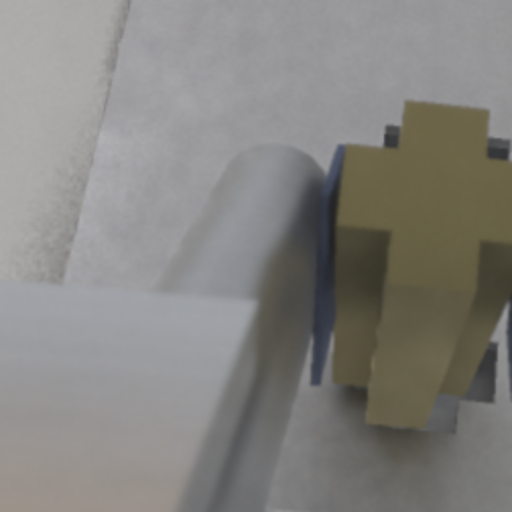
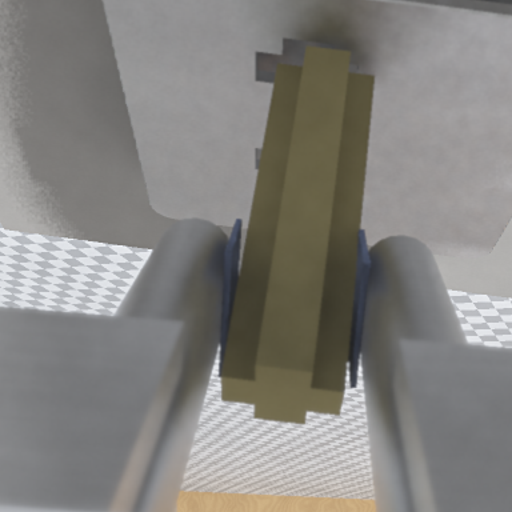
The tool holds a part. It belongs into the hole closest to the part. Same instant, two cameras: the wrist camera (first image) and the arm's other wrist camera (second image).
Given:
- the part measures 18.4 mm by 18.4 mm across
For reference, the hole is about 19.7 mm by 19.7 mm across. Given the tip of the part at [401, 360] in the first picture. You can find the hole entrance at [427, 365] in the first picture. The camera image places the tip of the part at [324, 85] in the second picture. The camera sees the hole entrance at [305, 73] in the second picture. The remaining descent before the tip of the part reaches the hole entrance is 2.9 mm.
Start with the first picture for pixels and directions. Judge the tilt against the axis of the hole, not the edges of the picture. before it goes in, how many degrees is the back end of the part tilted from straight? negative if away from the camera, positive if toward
+10°
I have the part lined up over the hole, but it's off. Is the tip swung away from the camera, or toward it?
Away from the camera.
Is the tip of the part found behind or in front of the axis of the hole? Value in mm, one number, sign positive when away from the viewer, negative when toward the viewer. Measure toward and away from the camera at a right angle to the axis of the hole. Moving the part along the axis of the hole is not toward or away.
-1.5
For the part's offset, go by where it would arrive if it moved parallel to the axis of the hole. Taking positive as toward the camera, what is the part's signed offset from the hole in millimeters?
+1.5 mm
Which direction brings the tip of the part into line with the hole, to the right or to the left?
Right
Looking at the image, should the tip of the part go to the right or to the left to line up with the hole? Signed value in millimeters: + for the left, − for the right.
-3.8
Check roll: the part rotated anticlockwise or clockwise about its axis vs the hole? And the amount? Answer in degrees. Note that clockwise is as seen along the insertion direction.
Anticlockwise, 1 degree
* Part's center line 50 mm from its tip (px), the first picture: [427, 247]
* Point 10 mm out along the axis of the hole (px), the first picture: [434, 335]
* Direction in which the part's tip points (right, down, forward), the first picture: [-0.09, 0.32, 0.94]
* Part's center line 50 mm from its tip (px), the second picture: [293, 307]
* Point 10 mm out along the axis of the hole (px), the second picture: [299, 117]
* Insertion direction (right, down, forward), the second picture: [0.12, -0.91, 0.39]
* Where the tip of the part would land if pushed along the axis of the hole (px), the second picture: [326, 72]
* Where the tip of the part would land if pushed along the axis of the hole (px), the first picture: [399, 369]
